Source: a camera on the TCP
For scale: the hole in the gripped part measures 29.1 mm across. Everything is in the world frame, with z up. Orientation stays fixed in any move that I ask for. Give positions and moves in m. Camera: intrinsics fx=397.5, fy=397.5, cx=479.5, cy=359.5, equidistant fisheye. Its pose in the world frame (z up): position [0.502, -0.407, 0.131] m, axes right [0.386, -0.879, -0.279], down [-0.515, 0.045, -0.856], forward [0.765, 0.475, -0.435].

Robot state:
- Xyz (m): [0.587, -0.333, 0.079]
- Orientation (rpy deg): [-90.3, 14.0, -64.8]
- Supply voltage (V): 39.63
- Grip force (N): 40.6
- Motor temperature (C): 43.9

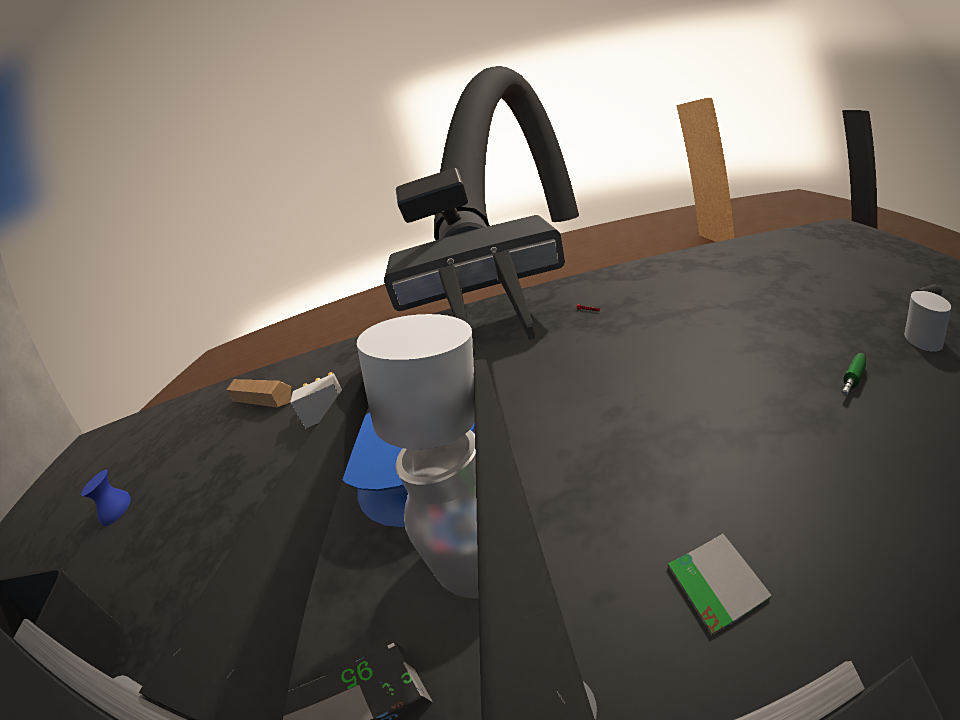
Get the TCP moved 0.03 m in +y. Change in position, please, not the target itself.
[0.000, 0.030, 0.000]

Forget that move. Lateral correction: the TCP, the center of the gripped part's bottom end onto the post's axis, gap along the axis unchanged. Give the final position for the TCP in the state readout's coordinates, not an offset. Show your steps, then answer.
Now at [0.587, -0.333, 0.079]
Move by [-0.003, -0.001, 0.000]
x: 0.587 - 0.003 = 0.584
y: -0.333 - 0.001 = -0.334
z: 0.079 + 0.000 = 0.079
So: [0.584, -0.334, 0.079]
